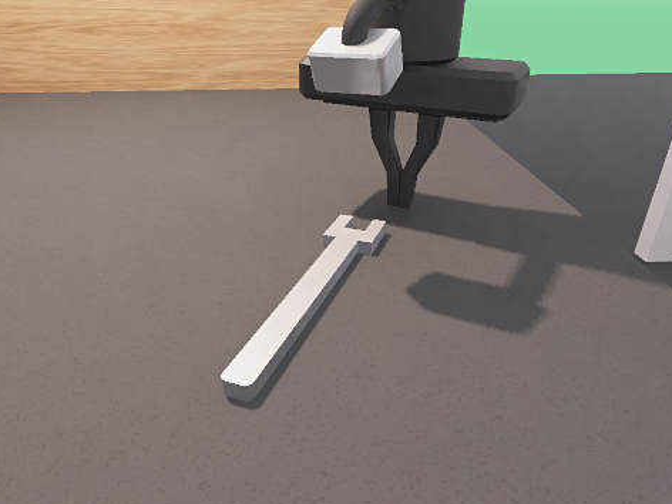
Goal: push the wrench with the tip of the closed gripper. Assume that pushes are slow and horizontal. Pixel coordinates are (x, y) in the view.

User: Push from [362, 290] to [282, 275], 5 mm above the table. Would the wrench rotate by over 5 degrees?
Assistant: Yes
